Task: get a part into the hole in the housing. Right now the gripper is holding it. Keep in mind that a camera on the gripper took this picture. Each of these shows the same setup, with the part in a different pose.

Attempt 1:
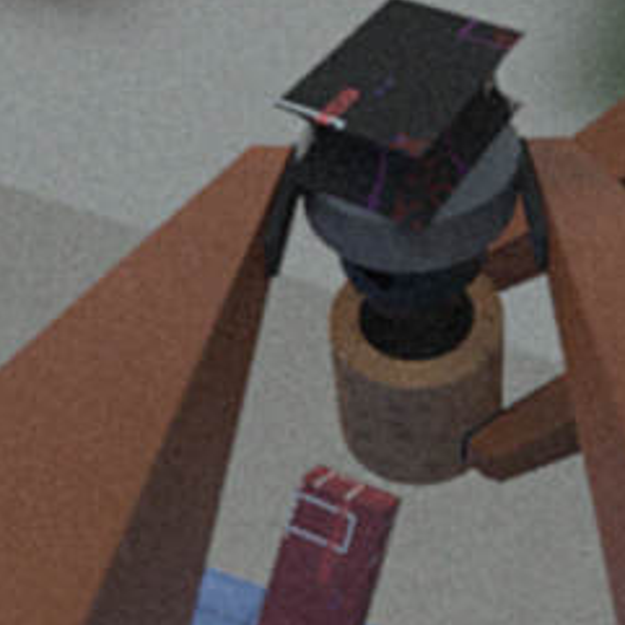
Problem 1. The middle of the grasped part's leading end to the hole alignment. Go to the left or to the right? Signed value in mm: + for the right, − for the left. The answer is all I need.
0.0
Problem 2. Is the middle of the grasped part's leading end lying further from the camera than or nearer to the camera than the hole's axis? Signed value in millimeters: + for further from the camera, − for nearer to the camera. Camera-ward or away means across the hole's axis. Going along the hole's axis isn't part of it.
0.0
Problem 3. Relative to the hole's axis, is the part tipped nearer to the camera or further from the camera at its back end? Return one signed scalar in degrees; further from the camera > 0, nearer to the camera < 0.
0
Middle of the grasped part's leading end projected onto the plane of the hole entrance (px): (416, 314)

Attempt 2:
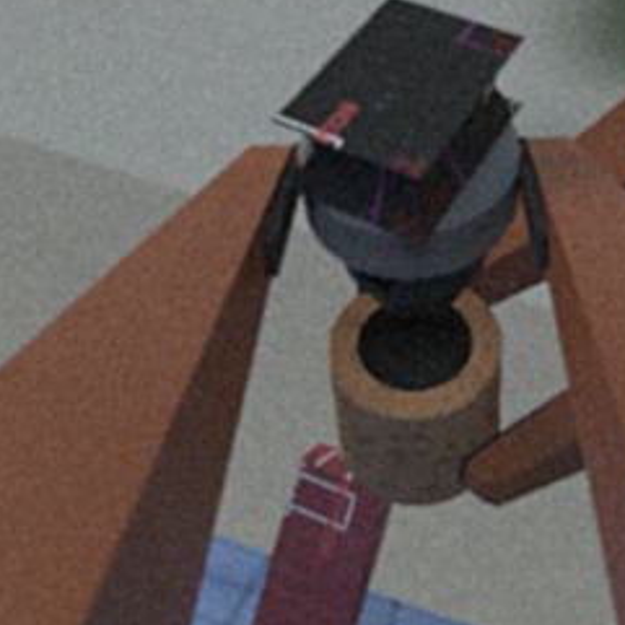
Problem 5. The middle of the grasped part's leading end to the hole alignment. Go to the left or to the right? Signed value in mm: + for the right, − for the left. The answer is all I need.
-0.8
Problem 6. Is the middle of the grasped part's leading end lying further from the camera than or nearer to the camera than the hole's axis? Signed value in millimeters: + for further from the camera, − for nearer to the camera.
3.6
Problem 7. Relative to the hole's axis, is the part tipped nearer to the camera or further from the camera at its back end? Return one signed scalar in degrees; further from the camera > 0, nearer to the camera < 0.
-2
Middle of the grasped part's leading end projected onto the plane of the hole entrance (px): (419, 322)

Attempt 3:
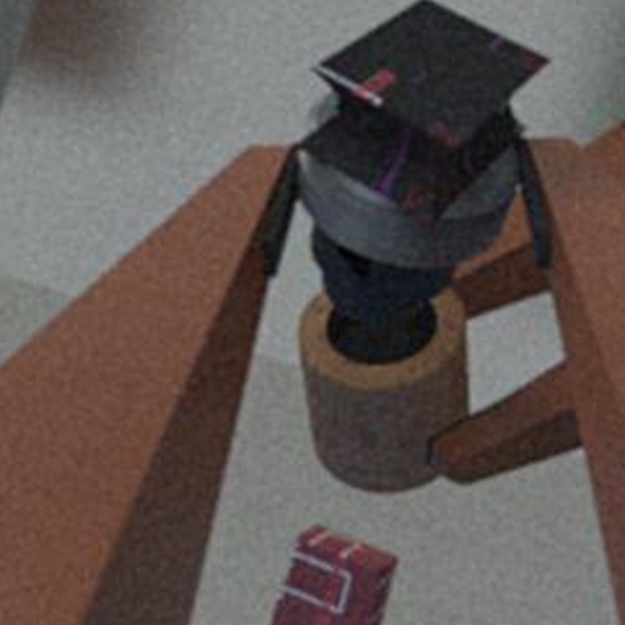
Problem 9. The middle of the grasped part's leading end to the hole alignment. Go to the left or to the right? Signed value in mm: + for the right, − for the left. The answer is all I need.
0.8
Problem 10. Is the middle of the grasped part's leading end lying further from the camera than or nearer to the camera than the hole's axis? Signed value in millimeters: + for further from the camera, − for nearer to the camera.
-6.6
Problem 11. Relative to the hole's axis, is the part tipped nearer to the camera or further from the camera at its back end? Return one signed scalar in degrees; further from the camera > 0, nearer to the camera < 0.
-3
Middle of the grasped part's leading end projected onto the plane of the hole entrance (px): (379, 354)

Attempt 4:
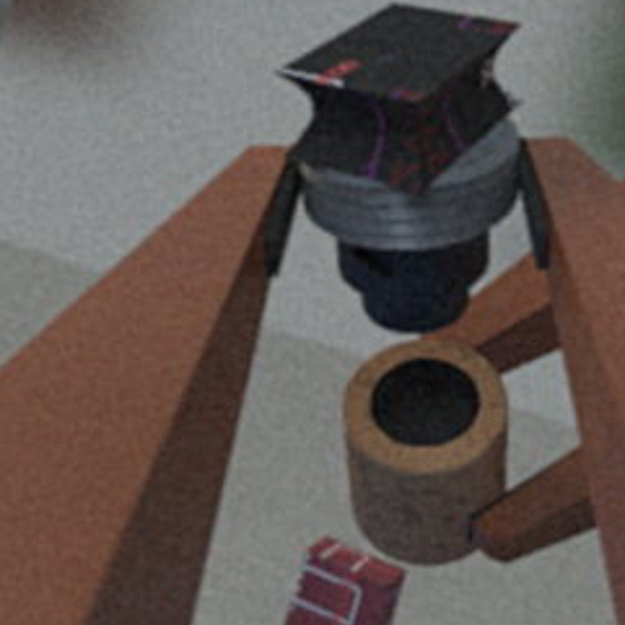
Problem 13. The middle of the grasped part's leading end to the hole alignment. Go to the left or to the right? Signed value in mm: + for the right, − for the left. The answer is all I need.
0.7
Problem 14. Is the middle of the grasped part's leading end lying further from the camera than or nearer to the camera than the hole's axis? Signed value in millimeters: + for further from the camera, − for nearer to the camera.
-4.7
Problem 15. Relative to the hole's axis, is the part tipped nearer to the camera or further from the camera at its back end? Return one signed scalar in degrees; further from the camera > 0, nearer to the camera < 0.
10
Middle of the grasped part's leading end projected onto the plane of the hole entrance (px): (421, 425)
